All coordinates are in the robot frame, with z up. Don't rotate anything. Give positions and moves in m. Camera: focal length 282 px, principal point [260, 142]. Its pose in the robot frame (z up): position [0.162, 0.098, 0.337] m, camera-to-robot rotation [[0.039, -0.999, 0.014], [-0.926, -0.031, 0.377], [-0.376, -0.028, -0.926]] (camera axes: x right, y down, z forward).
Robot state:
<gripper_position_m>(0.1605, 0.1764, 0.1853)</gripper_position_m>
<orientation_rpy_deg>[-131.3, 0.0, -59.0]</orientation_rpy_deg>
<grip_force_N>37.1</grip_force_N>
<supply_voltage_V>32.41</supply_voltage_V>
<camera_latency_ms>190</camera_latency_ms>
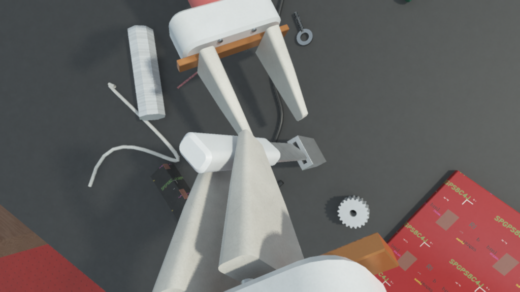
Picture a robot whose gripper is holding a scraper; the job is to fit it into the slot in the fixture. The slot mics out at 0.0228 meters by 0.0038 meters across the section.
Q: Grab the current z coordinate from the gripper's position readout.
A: 0.1853 m

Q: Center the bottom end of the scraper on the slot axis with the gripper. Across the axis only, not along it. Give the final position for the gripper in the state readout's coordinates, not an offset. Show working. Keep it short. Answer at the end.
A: Now at (0.1605, 0.1764, 0.1853)
Move by (-0.0013, 0.0020, 0.0000)
x: 0.1605 - 0.0013 = 0.1592
y: 0.1764 + 0.0020 = 0.1784
z: 0.1853 + 0.0000 = 0.1853
Final answer: (0.1592, 0.1784, 0.1853)

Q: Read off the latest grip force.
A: 37.1 N
